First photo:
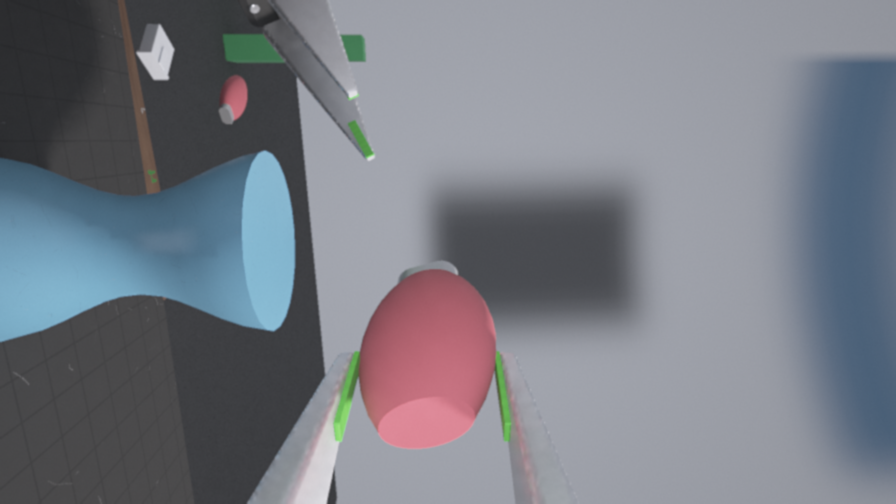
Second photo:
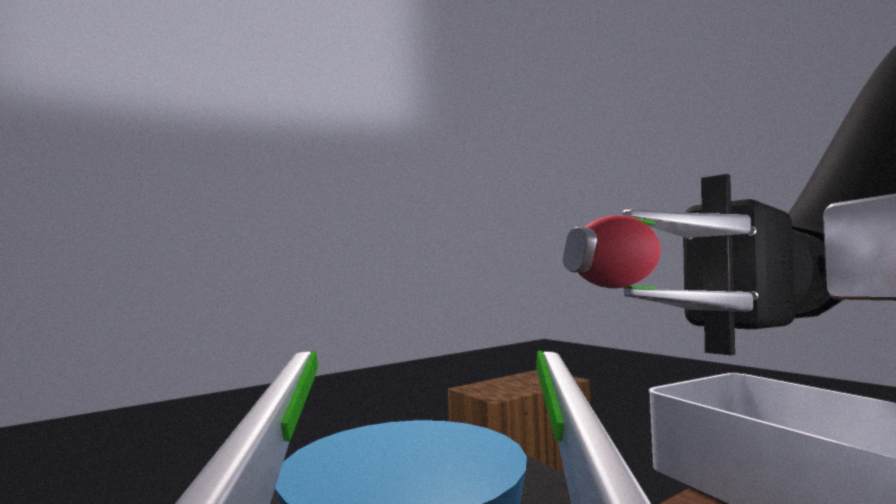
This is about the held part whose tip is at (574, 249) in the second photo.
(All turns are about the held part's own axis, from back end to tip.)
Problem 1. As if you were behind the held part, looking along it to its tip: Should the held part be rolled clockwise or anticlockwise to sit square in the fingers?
Clockwise
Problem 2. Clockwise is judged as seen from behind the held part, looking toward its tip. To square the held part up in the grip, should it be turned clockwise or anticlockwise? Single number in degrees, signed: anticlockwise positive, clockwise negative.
-15
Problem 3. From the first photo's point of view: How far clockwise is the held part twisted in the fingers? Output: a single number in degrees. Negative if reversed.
-15
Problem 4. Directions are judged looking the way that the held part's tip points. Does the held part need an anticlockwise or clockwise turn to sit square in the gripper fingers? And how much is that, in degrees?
Clockwise, 15°
